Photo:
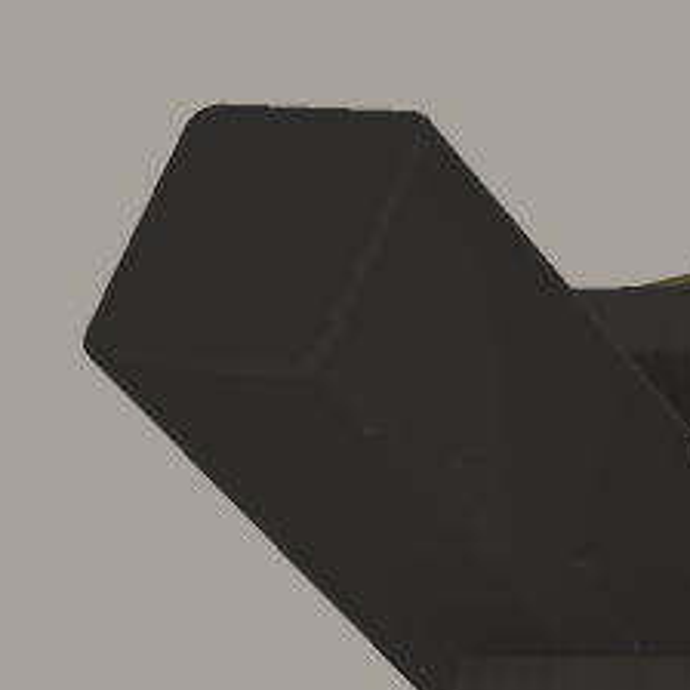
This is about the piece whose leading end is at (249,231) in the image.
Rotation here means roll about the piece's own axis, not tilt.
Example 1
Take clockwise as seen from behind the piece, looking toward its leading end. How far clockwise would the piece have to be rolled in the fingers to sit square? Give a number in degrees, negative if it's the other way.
18
